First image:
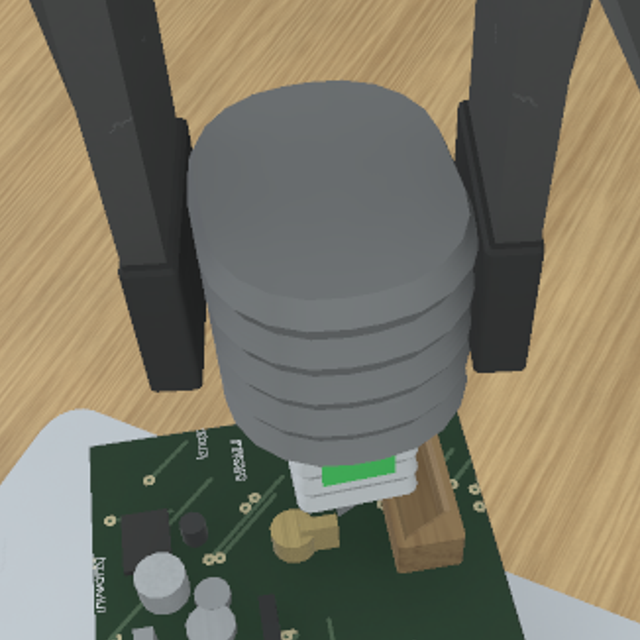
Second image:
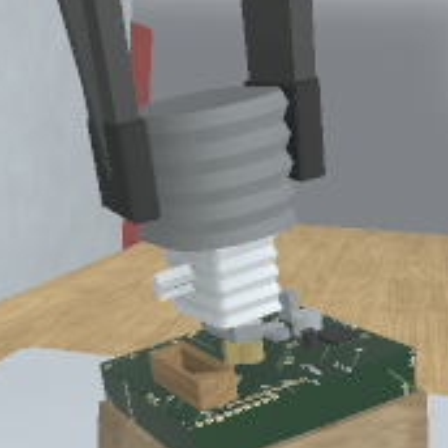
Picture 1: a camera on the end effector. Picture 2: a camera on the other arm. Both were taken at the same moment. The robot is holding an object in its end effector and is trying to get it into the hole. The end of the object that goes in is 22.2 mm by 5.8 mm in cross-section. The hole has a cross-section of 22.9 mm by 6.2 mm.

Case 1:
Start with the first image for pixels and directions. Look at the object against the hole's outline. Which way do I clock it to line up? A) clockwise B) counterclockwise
A
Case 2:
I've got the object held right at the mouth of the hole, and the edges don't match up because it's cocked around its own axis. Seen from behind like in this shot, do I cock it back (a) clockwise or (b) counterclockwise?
a
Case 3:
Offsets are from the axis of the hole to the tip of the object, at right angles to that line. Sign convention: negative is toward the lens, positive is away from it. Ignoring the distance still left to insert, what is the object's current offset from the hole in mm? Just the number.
-0.6
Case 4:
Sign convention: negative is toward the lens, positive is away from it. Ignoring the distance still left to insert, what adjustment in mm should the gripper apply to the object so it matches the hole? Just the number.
0.6
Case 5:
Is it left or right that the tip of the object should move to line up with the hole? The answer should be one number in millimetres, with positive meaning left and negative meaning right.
-10.8
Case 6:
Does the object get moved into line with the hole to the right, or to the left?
right
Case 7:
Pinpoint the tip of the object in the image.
(342, 456)
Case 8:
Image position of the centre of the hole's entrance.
(412, 467)
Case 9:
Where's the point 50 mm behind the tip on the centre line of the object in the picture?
(327, 202)
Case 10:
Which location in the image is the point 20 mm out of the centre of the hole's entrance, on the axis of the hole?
(415, 386)
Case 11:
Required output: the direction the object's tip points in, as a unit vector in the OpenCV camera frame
[0.04, 0.60, 0.80]
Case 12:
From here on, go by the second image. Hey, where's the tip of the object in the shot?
(228, 333)
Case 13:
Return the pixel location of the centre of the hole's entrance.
(189, 360)
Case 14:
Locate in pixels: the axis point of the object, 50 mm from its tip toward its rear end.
(200, 116)
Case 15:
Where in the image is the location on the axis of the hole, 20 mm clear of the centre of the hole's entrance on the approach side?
(177, 280)
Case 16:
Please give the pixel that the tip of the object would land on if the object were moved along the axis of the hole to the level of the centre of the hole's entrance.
(230, 348)
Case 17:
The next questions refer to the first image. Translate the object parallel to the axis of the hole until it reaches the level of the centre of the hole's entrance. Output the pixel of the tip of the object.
(343, 470)
